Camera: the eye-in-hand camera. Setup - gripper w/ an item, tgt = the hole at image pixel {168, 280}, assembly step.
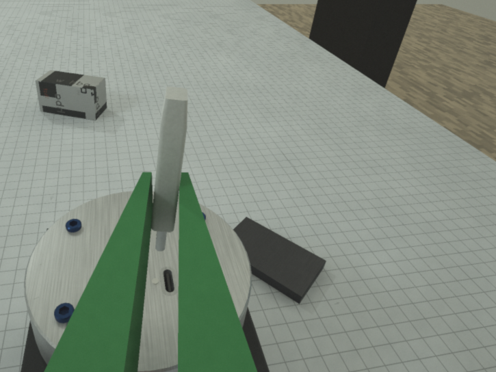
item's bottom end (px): (160, 241)
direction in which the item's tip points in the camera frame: [-0.10, 0.89, 0.45]
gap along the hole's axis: 24.2 mm
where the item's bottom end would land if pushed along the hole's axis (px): (158, 299)
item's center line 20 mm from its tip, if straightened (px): (162, 180)

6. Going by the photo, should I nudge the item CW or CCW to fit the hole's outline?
Nudge it 9.3° CCW.

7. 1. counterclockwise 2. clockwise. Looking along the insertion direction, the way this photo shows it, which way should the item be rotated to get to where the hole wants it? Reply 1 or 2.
1

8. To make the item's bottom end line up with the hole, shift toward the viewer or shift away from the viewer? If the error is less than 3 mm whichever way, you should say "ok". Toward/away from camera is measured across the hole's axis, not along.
away

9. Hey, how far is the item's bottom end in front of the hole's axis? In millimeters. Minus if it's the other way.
6.8

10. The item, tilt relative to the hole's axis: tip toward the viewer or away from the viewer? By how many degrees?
6.4° toward

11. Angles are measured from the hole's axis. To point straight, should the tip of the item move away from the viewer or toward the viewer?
away

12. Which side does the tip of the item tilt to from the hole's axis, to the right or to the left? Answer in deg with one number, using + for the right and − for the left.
-3.2

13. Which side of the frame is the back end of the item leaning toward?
Right
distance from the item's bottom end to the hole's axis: 7.3 mm
